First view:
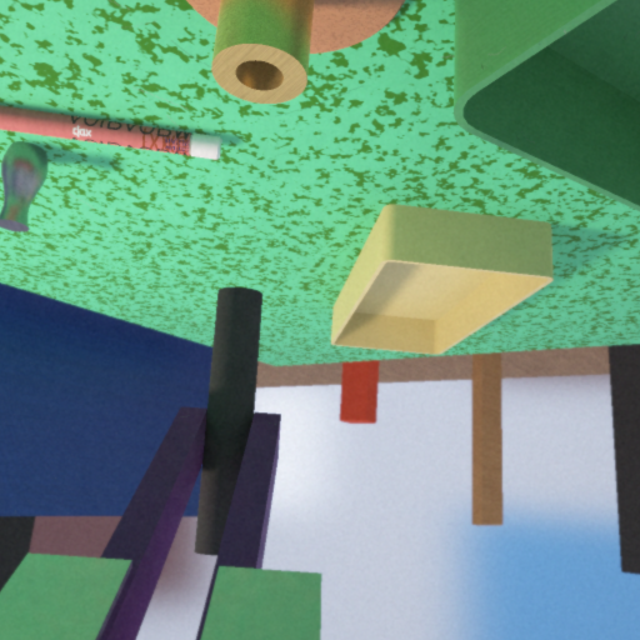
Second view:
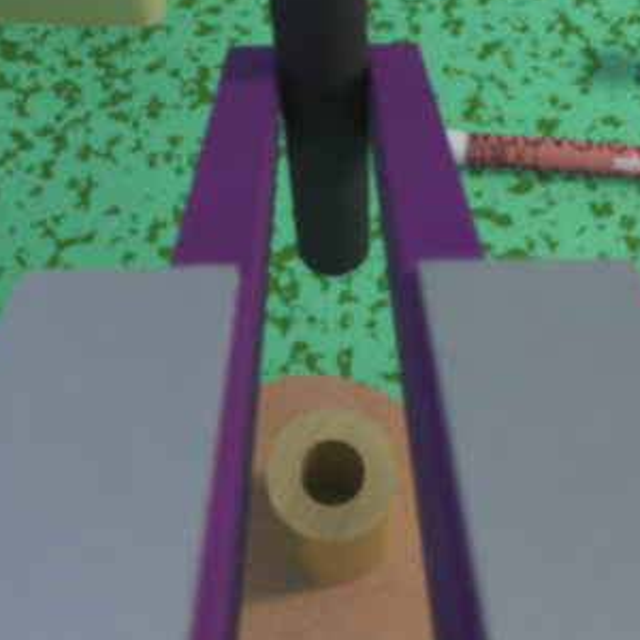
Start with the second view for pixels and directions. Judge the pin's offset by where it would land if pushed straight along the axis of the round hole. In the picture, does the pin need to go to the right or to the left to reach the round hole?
It needs to go to the left.
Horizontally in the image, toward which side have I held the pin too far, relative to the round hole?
The right.
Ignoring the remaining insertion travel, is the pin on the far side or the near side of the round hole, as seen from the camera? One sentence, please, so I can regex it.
It is on the far side.
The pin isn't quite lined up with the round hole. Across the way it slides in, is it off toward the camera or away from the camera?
away
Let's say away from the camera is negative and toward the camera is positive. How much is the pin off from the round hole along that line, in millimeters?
-19 mm
